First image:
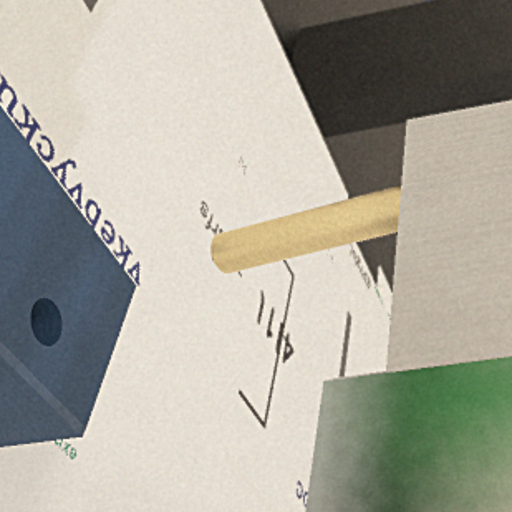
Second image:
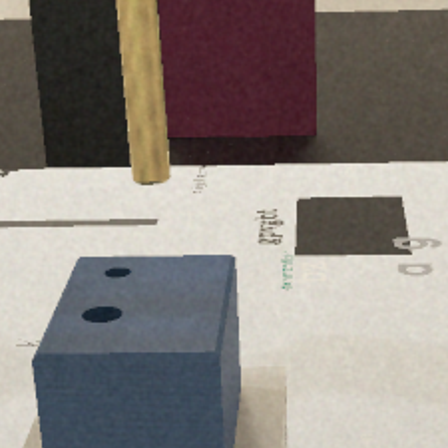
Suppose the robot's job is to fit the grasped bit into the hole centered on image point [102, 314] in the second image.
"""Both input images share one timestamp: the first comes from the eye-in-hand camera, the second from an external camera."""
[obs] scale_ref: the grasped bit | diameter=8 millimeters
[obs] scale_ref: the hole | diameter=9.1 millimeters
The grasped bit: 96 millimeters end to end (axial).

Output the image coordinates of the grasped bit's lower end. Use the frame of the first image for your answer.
[220, 254]

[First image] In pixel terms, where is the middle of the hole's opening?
[46, 321]

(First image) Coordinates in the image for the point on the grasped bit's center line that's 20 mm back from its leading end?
[311, 231]

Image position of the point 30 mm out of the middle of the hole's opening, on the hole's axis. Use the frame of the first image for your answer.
[194, 299]

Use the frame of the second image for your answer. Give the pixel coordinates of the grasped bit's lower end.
[151, 182]

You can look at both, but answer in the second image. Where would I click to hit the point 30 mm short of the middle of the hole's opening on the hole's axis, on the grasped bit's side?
[90, 183]

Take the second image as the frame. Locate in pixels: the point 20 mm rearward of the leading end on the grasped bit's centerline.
[143, 83]

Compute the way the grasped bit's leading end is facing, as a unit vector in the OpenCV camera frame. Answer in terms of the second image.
[0.06, 0.94, 0.33]

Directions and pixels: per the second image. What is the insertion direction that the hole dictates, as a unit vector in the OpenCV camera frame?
[0.03, 0.89, 0.46]

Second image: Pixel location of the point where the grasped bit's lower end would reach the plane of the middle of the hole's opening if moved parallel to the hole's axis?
[161, 318]

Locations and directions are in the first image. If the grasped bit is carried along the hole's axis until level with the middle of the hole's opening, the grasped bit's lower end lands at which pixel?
[77, 277]

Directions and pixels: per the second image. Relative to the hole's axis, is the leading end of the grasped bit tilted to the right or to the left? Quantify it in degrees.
0.6° right

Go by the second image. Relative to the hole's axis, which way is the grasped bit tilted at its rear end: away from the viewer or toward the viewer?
away

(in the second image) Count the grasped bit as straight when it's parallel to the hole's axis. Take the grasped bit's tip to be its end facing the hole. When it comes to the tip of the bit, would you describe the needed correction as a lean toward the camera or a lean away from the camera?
Away

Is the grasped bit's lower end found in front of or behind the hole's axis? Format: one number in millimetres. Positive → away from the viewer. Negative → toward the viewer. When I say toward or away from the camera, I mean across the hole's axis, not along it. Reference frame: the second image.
-4.9

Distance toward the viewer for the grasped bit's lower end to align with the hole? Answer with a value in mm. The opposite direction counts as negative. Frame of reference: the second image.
-4.9

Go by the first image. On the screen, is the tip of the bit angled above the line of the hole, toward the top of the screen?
No
